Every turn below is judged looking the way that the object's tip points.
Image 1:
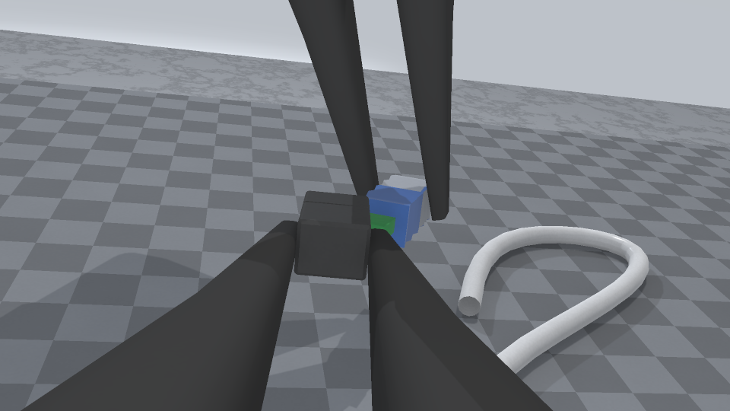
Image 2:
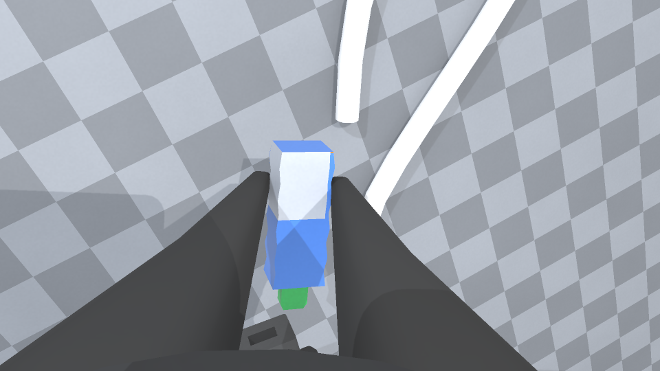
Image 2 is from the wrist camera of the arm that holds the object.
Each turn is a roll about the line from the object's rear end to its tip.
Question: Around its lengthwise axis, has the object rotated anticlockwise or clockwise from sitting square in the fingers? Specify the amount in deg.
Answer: 16° anticlockwise
